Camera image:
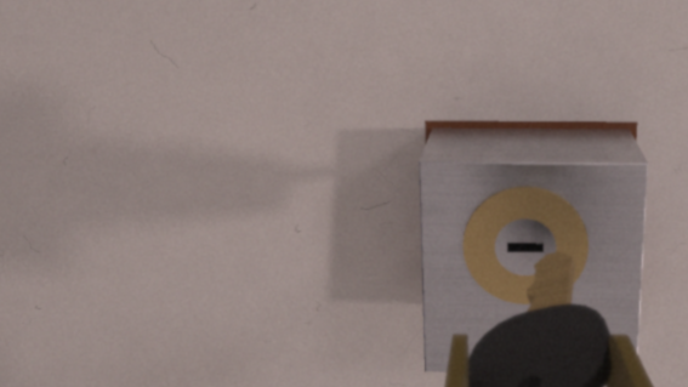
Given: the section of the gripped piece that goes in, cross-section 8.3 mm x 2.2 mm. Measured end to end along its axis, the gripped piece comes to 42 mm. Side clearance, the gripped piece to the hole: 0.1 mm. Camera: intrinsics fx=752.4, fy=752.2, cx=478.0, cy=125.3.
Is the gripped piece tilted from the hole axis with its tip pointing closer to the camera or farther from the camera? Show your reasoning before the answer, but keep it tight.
If it were straight, the gripped piece would be seen about 25° from end-on
It's seen about 33° from end-on
Its back end leans 33 - 25 = 8° farther from the camera, so its tip points closer to the camera
Answer: closer
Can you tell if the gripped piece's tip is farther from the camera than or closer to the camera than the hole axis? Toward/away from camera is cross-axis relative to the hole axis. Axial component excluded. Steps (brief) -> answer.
Tip at (554, 257), hole at (525, 247)
Gap along the axis ≈ 27.4 mm
Pushed straight in, it lands at (548, 207)
Its miss has a component of 39.0 px closer to the camera
Scale that way ≈ 4.04 px/mm
Offset = 39.0 / 4.04 = 9.7 mm
Answer: closer
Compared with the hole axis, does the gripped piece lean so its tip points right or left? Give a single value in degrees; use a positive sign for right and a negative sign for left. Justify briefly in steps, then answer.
Tip at (554, 257)
30 mm back along its center line: (537, 361)
If it were straight, that would be at (563, 338)
The difference has a component of 27.4 px left
At about 6.39 px/mm, that's 27.4 / 6.39 = 4.3 mm
Its back end leans asin(4.3 / 30) = 8° that way, so its tip points right
Answer: 8
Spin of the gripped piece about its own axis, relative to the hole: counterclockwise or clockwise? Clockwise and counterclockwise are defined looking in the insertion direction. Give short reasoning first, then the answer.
Across its tip, its midline runs from (548, 258) to (560, 256)
Matched to the hole, that would run from (547, 257) to (560, 258)
So it's rolled about 20° counterclockwise
Answer: counterclockwise
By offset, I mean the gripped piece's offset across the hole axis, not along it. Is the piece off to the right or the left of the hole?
It's off to the right.
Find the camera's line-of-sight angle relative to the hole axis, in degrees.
24
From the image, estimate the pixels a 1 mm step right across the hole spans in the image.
4.3
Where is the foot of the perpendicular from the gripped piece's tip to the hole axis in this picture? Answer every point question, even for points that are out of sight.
(527, 304)
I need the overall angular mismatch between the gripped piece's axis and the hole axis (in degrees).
11
